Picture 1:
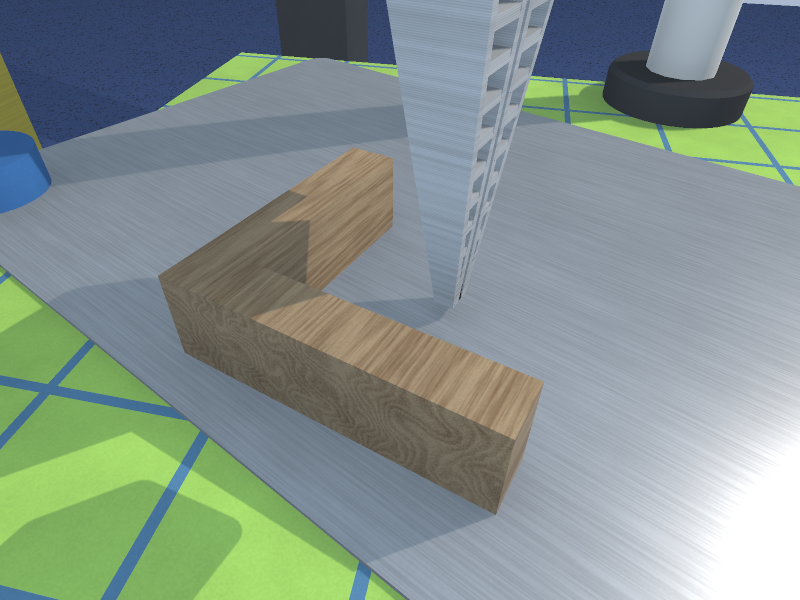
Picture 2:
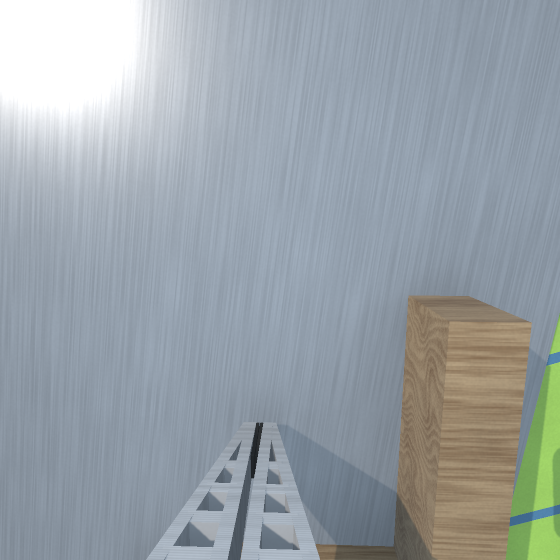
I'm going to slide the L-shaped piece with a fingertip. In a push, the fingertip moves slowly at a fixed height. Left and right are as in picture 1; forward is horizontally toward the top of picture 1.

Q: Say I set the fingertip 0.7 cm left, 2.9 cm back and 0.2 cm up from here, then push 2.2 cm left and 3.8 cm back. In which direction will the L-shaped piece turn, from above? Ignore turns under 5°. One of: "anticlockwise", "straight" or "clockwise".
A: clockwise
